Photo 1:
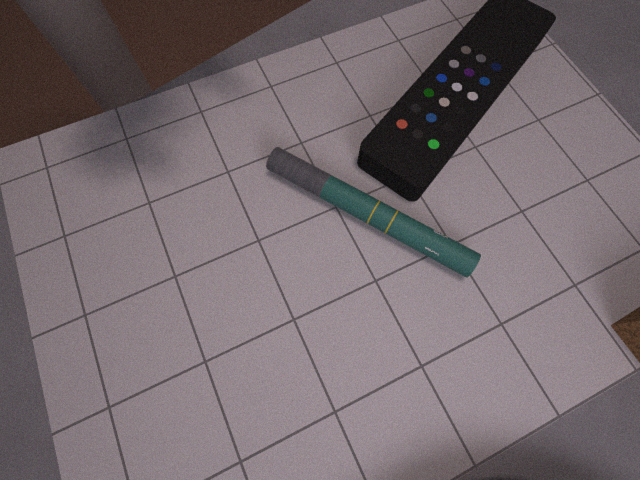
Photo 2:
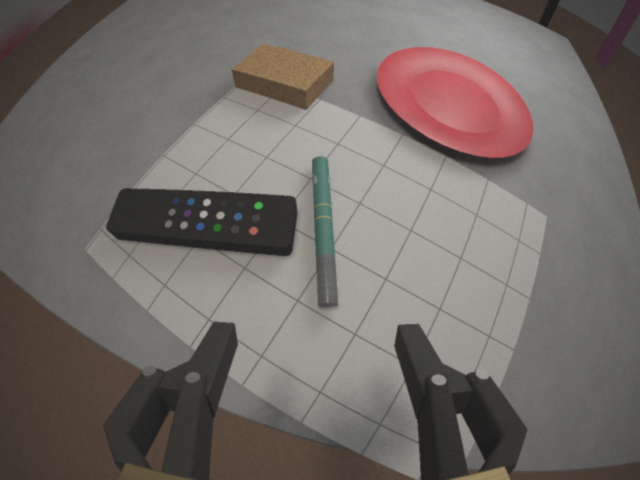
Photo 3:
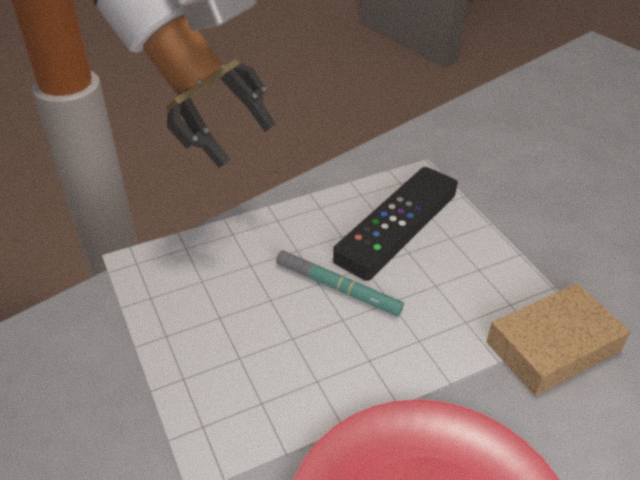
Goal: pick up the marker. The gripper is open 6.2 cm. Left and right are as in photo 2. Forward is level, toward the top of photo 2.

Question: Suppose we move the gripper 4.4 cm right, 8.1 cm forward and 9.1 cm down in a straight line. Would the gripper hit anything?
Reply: No.
